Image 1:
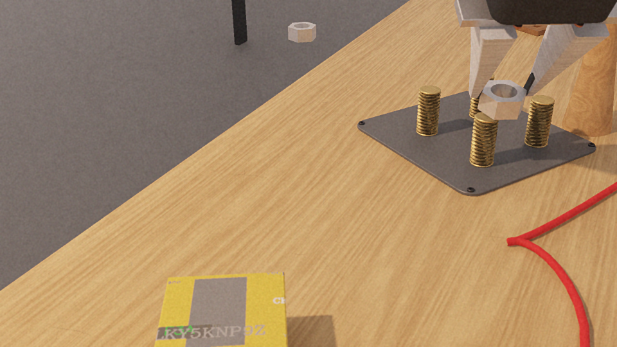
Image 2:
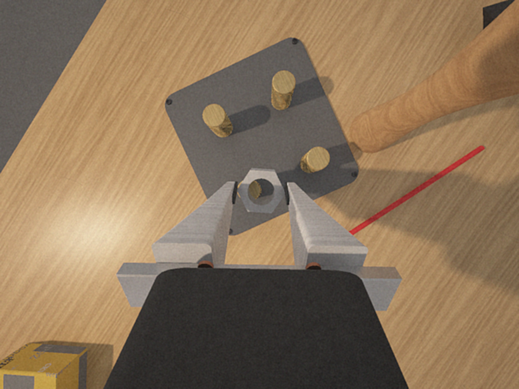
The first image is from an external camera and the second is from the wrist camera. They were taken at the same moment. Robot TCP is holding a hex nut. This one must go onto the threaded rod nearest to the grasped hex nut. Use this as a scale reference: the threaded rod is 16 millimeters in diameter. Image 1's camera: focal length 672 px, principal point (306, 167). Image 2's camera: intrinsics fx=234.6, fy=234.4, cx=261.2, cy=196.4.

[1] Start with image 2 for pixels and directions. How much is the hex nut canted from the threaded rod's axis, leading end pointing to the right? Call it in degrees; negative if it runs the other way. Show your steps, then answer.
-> Leading end at (261, 188)
10 mm back along its center line: (261, 190)
If it were straight, that would be at (261, 188)
The difference has a component of 0.0 px to the left
At about 1.62 px/mm, that's 0.0 / 1.62 = 0.0 mm
Its back end leans asin(0.0 / 10) = 0° that way
=> 0

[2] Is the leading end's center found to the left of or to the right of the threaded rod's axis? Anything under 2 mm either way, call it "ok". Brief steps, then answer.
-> Leading end at (261, 188), threaded rod at (248, 190)
Gap along the axis ≈ 4.2 mm
Pushed straight on, it lands at (261, 188)
Its miss has a component of 13.1 px to the right
Scale that way ≈ 1.47 px/mm
Offset = 13.1 / 1.47 = 8.9 mm
=> Right

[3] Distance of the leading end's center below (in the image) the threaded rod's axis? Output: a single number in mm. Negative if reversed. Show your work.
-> Leading end at (261, 188), threaded rod at (248, 190)
Gap along the axis ≈ 4.2 mm
Pushed straight on, it lands at (261, 188)
Its miss has a component of 2.2 px toward the top of the picture
Scale that way ≈ 1.47 px/mm
Offset = 2.2 / 1.47 = 1.5 mm
=> -1.5

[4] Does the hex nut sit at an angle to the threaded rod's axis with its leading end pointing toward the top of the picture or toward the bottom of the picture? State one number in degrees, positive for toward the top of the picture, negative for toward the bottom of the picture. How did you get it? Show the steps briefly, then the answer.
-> Leading end at (261, 188)
10 mm back along its center line: (261, 190)
If it were straight, that would be at (261, 188)
The difference has a component of 2.8 px toward the bottom of the picture
At about 1.62 px/mm, that's 2.8 / 1.62 = 1.7 mm
Its back end leans asin(1.7 / 10) = 10° that way, so its leading end points toward the top of the picture
=> 10
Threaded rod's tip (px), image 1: (486, 116)
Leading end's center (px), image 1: (500, 108)
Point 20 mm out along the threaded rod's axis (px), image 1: (490, 87)
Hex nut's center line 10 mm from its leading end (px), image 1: (502, 95)
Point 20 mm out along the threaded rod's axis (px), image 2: (246, 190)
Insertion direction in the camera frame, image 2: [0.02, -0.04, 1.00]
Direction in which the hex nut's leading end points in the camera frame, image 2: [0.02, -0.21, 0.98]
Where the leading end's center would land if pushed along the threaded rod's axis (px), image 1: (499, 114)
